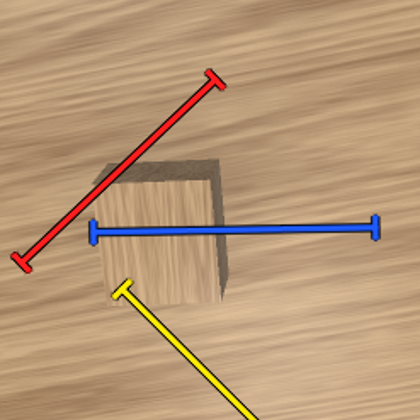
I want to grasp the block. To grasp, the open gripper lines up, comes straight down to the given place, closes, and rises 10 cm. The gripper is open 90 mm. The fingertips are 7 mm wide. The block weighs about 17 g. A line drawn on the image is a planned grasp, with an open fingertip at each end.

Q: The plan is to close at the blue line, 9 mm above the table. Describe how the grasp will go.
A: It's held firmly, and lifts cleanly.
